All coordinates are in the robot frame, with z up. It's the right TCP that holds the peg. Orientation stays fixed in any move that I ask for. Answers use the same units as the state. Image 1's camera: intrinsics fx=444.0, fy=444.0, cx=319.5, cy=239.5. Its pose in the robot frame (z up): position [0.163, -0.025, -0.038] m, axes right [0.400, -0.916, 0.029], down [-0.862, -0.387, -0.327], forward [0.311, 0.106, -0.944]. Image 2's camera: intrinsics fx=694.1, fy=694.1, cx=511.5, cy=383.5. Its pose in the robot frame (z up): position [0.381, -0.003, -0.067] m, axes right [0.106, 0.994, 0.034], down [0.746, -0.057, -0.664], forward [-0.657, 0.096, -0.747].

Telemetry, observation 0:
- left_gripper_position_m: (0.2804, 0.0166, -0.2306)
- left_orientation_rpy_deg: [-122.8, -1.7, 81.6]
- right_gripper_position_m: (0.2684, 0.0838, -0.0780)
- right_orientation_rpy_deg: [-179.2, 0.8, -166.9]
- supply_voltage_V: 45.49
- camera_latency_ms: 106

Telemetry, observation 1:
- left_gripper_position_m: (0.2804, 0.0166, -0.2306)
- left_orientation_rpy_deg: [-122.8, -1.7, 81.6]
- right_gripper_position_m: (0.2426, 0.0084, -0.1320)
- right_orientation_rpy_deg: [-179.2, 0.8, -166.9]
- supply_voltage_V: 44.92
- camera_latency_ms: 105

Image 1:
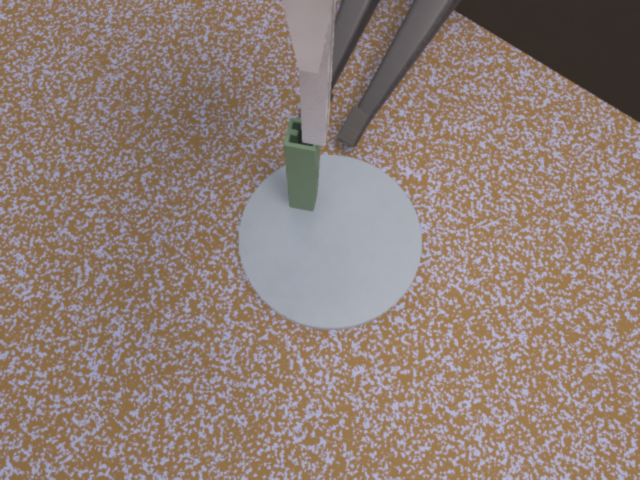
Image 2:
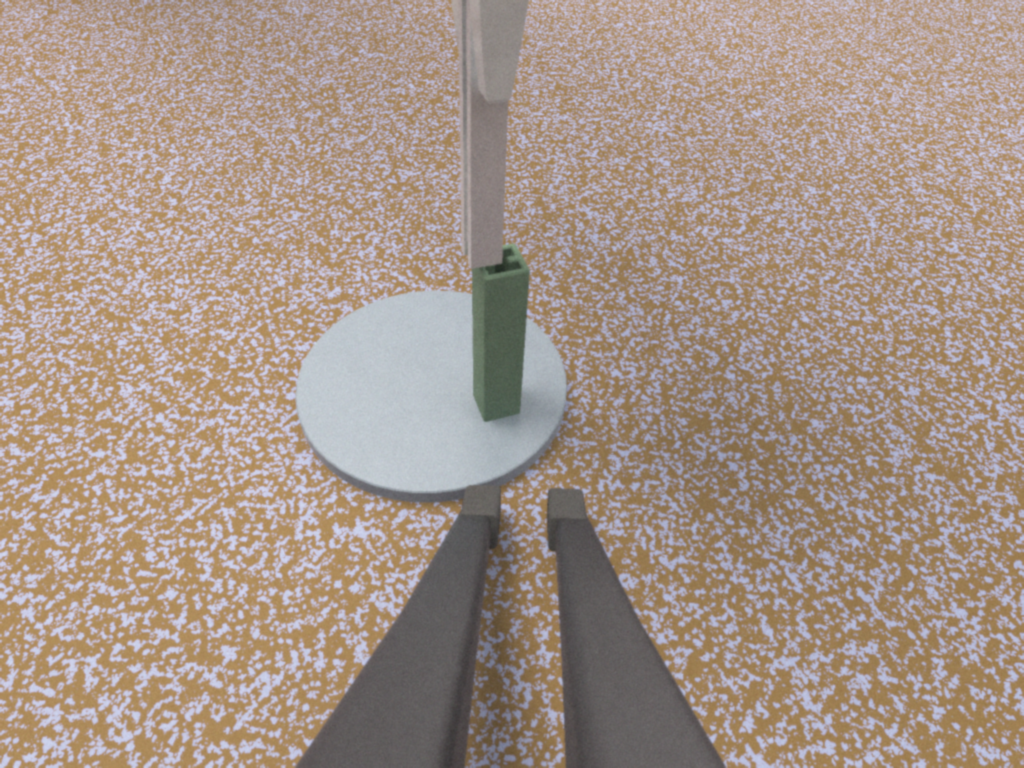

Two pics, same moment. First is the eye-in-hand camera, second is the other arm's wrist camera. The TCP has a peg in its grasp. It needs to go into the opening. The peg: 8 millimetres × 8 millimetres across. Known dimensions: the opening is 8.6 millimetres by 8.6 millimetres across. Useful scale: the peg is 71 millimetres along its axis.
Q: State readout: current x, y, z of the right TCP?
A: (0.2426, 0.0084, -0.1320)
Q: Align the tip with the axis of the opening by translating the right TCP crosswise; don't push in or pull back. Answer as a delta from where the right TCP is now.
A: (-0.0004, 0.0048, 0.0000)
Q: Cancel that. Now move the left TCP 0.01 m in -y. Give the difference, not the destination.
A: (0.0000, -0.0100, 0.0000)
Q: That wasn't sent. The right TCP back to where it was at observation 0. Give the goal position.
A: (0.2684, 0.0838, -0.0780)
